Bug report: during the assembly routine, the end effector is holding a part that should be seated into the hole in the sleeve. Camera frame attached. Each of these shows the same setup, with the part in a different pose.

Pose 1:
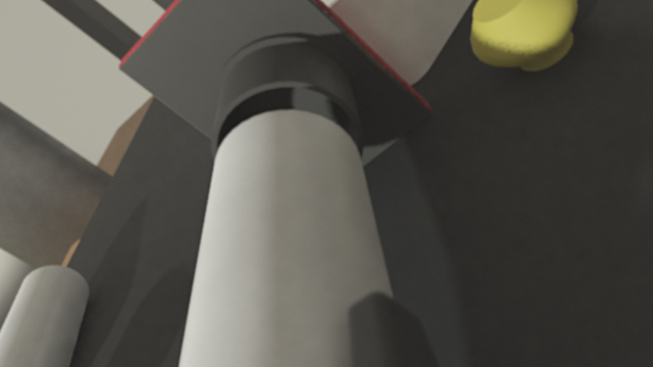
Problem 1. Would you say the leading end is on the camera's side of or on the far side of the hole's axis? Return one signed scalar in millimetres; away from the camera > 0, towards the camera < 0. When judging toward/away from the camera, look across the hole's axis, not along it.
0.0

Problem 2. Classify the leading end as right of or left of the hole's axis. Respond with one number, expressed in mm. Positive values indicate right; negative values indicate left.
0.0

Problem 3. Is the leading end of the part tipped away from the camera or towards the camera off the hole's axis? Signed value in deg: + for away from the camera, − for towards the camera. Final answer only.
0.0

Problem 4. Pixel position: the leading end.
(288, 172)

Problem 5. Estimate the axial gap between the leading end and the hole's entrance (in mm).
10.5

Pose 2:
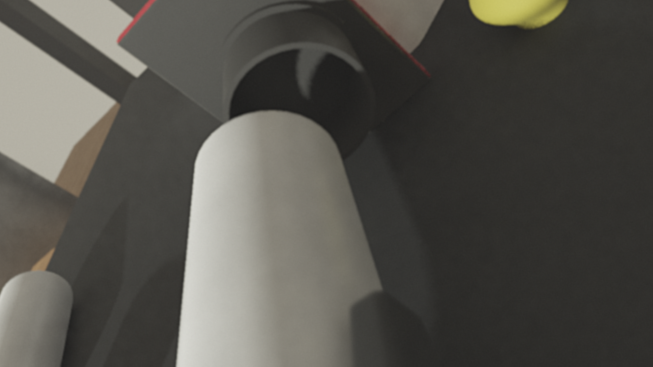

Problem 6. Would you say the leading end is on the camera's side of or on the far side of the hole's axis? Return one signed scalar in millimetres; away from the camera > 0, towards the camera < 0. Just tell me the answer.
7.8

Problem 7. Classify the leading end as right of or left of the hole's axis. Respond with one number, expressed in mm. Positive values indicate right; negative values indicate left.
-10.8

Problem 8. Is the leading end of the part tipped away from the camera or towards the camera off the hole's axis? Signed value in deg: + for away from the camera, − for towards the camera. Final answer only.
-0.9

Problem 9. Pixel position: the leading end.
(268, 173)

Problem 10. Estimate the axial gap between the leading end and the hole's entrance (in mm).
13.1

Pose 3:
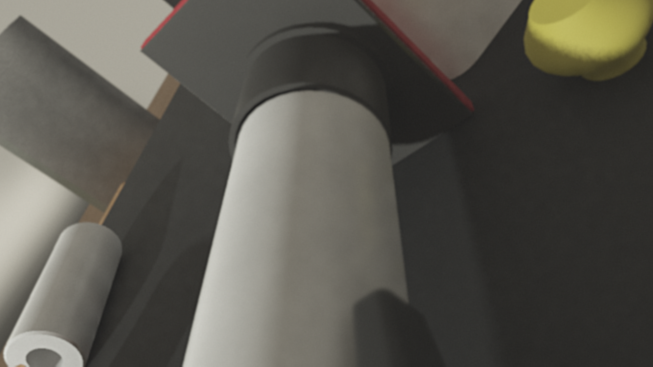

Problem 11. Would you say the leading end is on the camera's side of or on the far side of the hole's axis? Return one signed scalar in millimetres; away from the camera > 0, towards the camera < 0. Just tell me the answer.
-1.9

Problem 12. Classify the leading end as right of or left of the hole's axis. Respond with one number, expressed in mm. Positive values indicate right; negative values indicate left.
1.0

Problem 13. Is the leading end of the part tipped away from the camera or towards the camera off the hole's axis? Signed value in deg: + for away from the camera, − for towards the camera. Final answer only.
-0.4

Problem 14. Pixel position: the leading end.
(312, 153)

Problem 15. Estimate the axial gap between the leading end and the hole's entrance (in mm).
2.9
